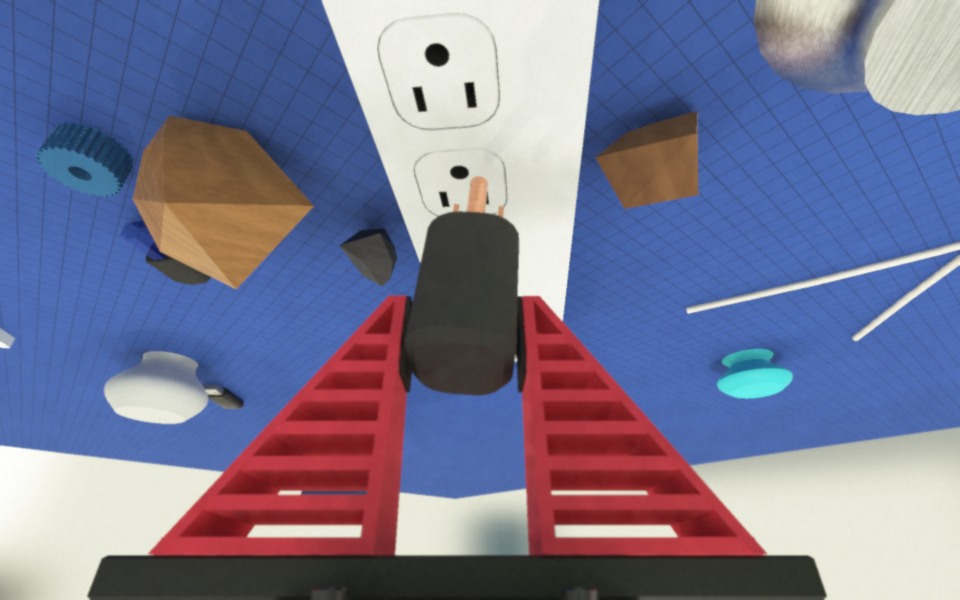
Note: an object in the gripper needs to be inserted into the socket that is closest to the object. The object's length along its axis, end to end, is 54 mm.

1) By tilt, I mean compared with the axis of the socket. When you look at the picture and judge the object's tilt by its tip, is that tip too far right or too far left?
The tip is too far right.

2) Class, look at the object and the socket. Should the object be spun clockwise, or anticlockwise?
anticlockwise

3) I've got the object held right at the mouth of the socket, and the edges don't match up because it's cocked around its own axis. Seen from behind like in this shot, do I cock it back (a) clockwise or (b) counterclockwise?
b

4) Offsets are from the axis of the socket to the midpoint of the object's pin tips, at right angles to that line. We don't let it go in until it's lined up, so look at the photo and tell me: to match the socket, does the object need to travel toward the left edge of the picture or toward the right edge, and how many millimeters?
Toward the left edge, 5.1 mm

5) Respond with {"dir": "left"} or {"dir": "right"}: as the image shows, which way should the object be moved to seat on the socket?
{"dir": "left"}

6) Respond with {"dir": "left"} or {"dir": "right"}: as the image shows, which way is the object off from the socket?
{"dir": "right"}

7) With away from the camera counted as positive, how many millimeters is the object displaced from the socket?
-6.7 mm

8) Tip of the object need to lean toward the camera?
Yes

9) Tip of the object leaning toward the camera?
No
